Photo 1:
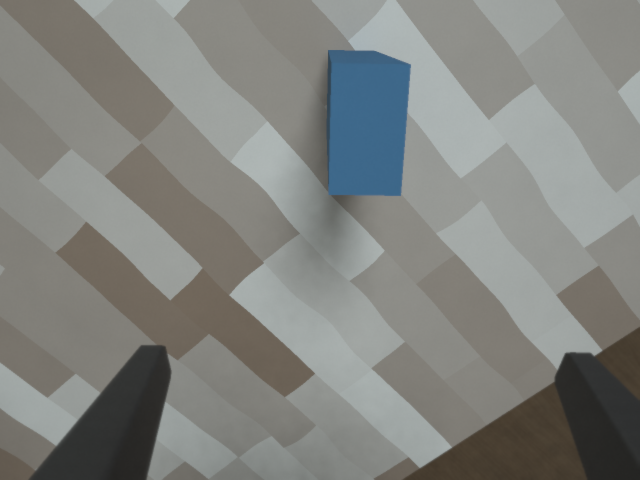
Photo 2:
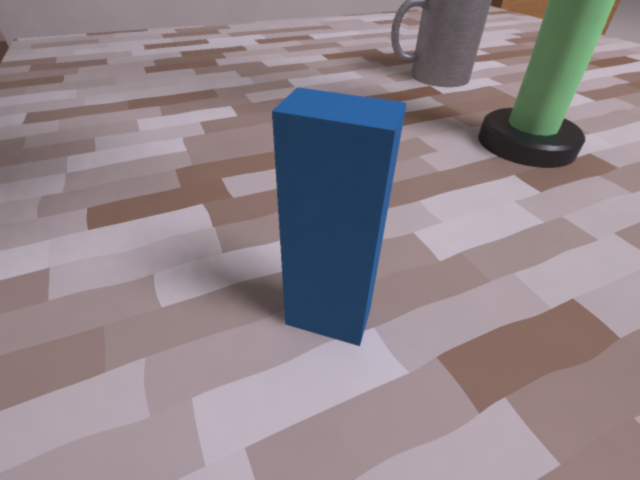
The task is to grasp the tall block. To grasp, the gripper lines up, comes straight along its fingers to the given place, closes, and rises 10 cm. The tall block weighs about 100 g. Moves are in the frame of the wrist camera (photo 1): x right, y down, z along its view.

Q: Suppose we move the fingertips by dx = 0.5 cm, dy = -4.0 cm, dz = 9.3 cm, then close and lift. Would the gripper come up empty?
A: Yes

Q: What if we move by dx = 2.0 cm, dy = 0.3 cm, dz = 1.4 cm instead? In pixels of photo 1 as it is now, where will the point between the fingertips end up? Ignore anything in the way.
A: [441, 359]

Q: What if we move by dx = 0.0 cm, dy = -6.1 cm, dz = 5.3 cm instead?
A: [348, 131]

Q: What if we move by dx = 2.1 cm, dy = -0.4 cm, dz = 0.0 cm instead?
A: [461, 343]
